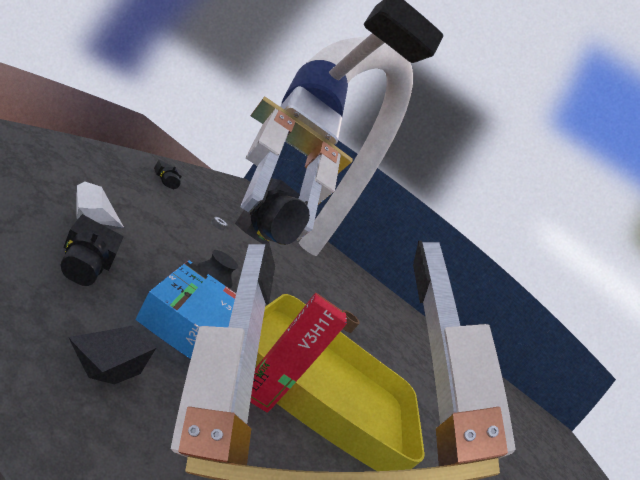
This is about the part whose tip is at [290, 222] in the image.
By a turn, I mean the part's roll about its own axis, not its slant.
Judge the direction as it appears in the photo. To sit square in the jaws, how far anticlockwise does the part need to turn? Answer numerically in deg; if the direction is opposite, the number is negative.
4

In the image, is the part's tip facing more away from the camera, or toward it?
toward
